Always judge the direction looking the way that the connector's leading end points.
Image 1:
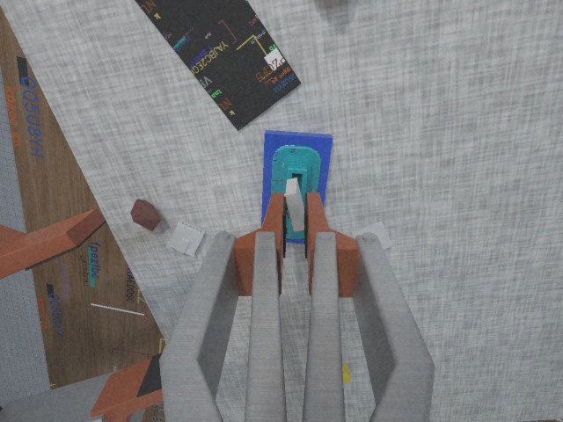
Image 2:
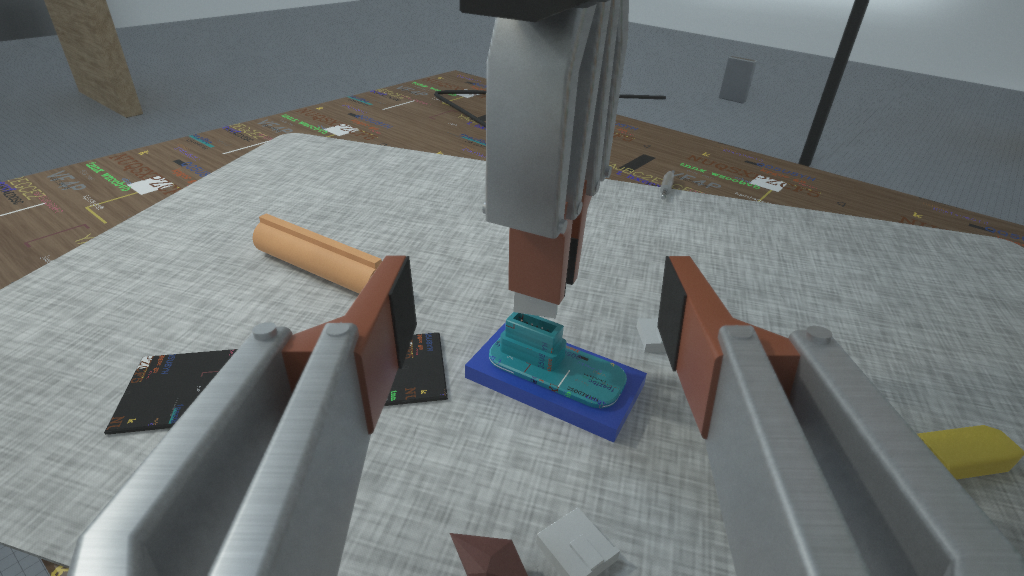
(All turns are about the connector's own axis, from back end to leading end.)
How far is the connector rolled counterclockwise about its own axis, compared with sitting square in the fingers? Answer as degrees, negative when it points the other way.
13
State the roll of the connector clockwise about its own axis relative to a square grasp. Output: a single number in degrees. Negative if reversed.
-13
